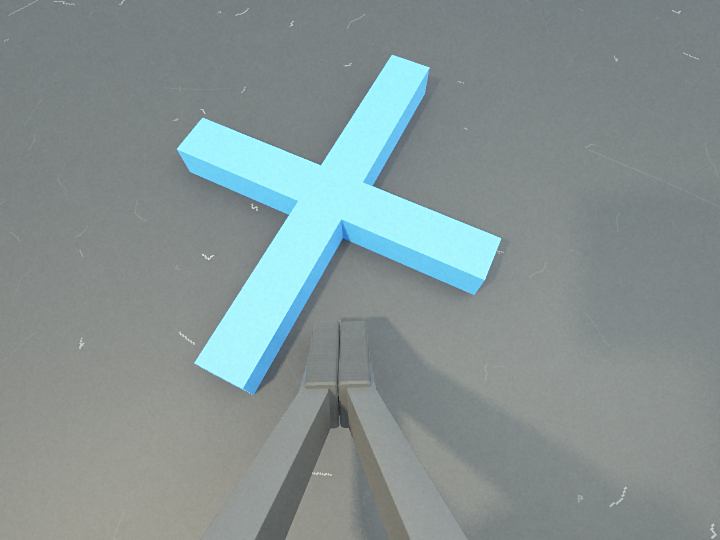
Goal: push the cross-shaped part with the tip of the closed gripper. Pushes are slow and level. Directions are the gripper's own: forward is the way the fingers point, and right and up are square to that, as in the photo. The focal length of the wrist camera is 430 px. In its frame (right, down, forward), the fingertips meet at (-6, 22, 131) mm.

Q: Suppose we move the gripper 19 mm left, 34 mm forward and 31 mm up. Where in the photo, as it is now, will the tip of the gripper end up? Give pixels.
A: (284, 213)

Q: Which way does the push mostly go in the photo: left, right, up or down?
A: up

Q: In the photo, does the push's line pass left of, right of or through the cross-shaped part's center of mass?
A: Left of it

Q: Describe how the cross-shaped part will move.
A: It slides, and turns clockwise by about 25° (seen from above).
